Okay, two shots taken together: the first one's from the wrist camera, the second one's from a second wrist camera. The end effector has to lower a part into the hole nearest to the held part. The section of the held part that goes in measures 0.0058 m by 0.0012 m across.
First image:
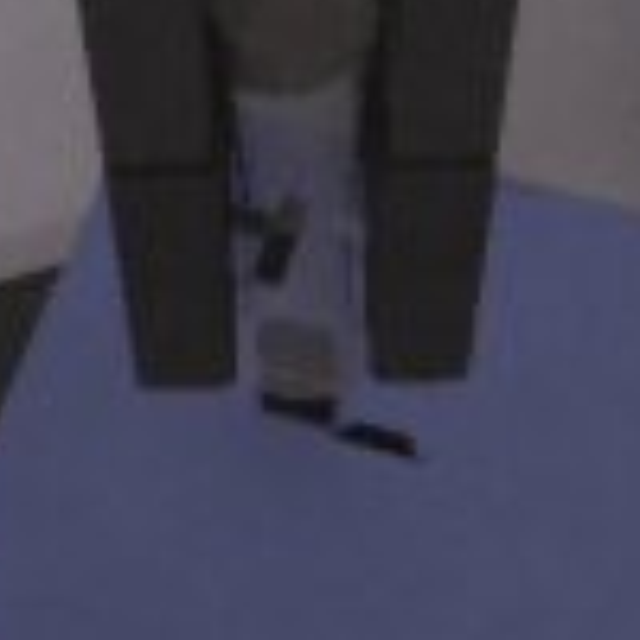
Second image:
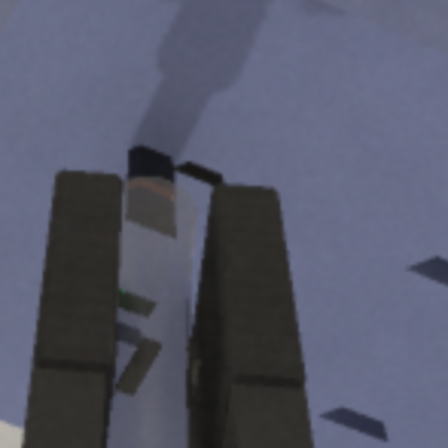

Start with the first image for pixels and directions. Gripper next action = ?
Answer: Shift the part 5.8 mm right and 1.8 mm to the near side. Then push it straight in.
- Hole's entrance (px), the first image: (379, 438)
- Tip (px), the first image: (300, 414)
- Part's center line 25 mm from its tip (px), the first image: (297, 244)
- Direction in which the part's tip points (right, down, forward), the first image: [0.00, 0.50, 0.86]
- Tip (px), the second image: (153, 154)
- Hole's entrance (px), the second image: (202, 173)
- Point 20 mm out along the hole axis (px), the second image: (208, 289)
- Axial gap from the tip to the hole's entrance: 0.2 mm
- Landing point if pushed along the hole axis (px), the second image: (153, 153)
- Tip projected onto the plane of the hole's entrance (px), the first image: (300, 415)
